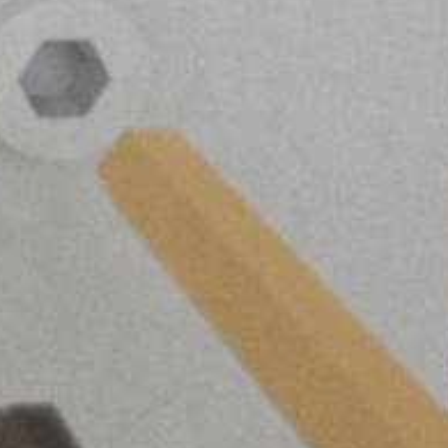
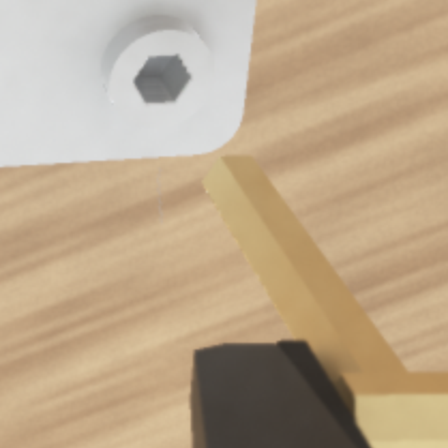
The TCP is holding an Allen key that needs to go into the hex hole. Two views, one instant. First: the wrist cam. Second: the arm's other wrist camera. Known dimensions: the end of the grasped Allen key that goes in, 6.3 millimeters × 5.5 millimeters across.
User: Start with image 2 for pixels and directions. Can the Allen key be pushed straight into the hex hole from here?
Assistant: No. Tilt the Allen key's back end 4° right and 7° down in the image, pivoting on its tip. Move the Allen key 0.9 mm left. Then push it straight in.
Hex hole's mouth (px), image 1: (64, 79)
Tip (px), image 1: (142, 165)
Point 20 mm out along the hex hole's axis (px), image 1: (135, 146)
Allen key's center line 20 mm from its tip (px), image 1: (258, 297)
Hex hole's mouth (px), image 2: (162, 80)
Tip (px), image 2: (232, 179)
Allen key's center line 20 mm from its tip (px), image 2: (286, 261)
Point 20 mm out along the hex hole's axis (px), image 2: (210, 157)
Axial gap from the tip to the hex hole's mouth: 25.0 mm
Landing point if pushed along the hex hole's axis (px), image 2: (169, 79)
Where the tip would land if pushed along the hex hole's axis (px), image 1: (53, 80)
